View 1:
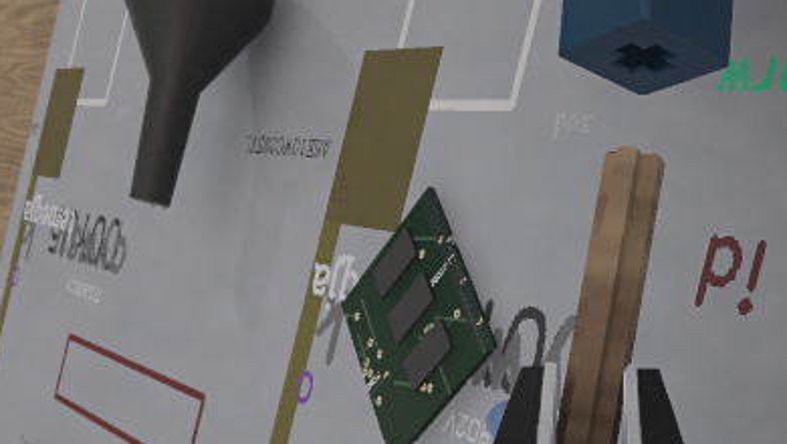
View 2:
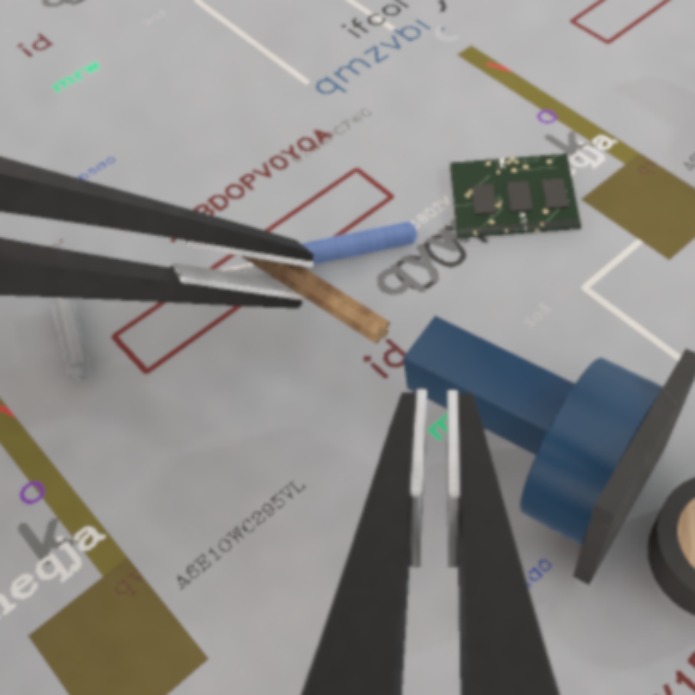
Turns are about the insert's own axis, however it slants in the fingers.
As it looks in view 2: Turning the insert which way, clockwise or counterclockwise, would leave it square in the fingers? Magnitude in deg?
Counterclockwise, 19 deg

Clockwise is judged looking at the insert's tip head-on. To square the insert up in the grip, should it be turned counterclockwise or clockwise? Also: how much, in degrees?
Counterclockwise, 19 deg

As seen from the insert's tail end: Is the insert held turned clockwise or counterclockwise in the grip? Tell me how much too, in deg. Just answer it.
Counterclockwise, 19 deg

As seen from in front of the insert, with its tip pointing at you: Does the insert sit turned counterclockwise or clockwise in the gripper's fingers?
Clockwise
